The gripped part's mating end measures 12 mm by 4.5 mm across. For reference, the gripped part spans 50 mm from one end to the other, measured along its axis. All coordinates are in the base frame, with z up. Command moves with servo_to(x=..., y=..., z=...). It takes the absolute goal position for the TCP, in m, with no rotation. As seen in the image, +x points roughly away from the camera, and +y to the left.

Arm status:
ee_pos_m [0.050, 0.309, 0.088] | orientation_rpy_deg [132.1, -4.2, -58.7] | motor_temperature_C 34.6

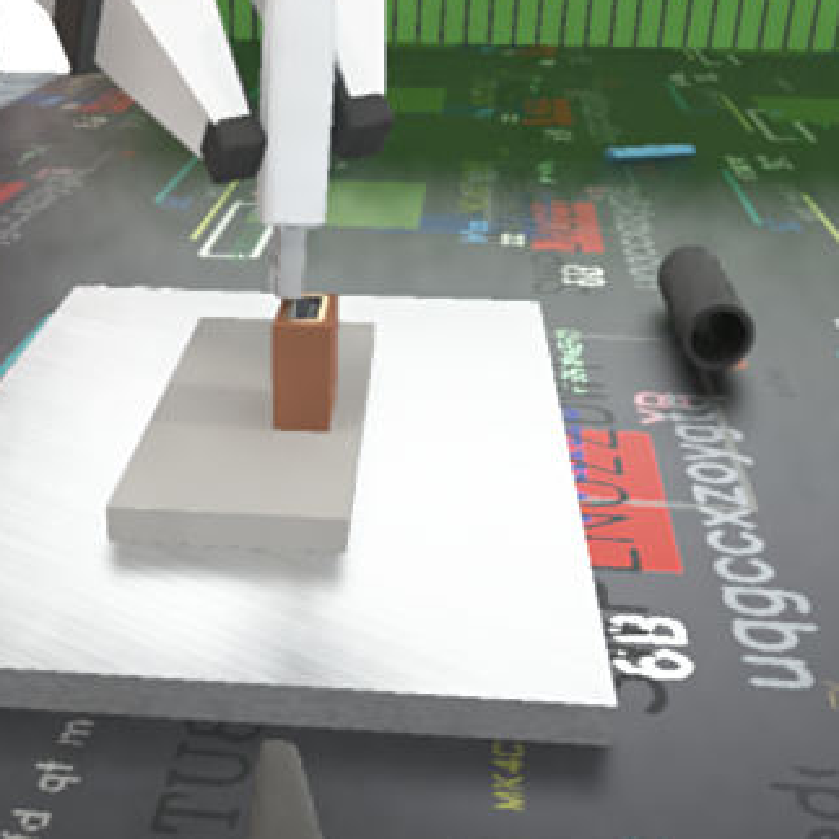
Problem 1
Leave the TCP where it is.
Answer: servo_to(x=0.050, y=0.309, z=0.088)
